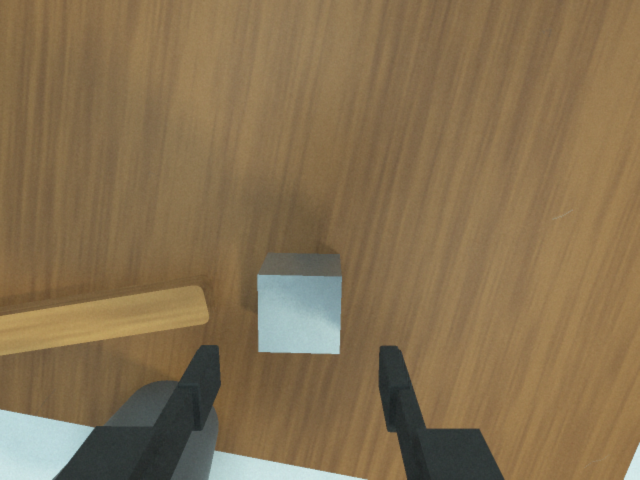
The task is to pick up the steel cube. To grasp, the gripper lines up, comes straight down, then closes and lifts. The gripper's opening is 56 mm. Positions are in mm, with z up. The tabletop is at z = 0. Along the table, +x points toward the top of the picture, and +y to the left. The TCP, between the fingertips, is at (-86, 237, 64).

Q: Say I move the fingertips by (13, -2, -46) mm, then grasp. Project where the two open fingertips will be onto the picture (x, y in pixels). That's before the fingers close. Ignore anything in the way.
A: (245, 286) and (372, 287)

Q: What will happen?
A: It's held firmly, and lifts cleanly.
